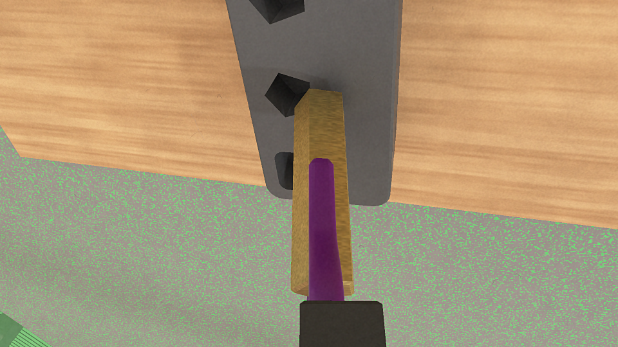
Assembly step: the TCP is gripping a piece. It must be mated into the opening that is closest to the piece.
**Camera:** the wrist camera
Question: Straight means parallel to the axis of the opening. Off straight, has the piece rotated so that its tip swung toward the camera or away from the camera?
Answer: Toward the camera
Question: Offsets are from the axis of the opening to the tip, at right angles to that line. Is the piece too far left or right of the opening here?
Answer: right
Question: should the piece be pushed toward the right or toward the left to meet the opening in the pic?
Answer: toward the left
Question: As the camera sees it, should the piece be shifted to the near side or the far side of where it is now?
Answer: the far side
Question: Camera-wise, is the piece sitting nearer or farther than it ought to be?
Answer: nearer
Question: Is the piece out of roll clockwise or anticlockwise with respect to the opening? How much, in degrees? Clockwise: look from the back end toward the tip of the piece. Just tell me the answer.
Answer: Anticlockwise, 1°
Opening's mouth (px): (289, 96)
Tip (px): (321, 103)
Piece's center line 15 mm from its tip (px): (321, 145)
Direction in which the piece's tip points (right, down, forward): [0.00, -0.85, 0.52]
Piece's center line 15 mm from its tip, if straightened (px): (310, 132)
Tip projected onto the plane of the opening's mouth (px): (323, 97)
